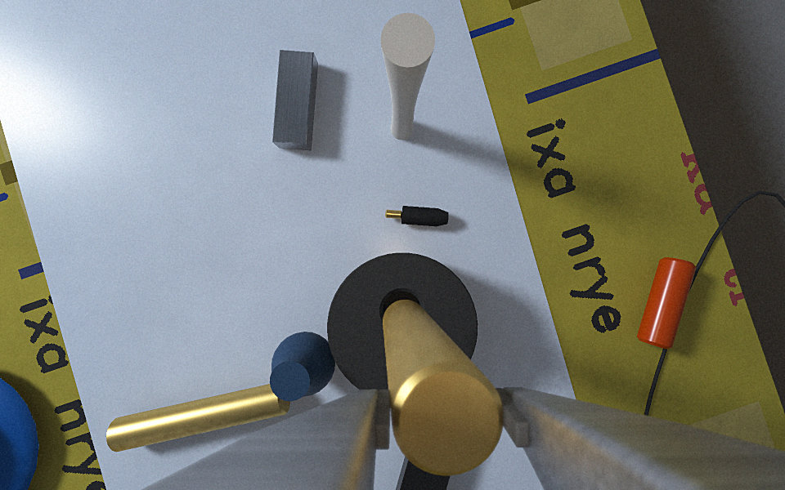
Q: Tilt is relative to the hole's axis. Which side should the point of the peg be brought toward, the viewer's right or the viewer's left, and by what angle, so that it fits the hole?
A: The viewer's right, 3°
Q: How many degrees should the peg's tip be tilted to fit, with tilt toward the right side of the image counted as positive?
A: 3°
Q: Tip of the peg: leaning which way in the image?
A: Left
